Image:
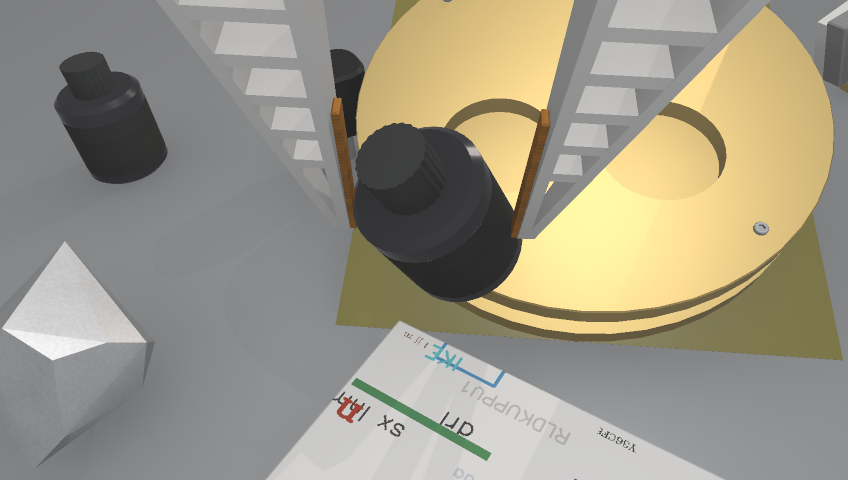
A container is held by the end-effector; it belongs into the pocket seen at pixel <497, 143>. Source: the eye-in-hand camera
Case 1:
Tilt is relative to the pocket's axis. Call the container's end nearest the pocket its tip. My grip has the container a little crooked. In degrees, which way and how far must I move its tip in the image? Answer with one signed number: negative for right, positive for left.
17°

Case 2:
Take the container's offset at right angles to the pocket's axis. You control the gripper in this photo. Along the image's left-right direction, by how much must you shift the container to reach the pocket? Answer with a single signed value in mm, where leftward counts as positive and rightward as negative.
-11 mm

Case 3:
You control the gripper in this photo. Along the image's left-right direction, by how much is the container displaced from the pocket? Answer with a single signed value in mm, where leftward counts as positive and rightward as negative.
+11 mm

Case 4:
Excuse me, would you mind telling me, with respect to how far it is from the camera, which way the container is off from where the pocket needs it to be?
Too near the camera

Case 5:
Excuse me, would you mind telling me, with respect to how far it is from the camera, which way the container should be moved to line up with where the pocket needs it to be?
Farther from the camera

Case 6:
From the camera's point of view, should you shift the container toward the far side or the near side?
The far side

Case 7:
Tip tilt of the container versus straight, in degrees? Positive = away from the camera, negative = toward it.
+2°
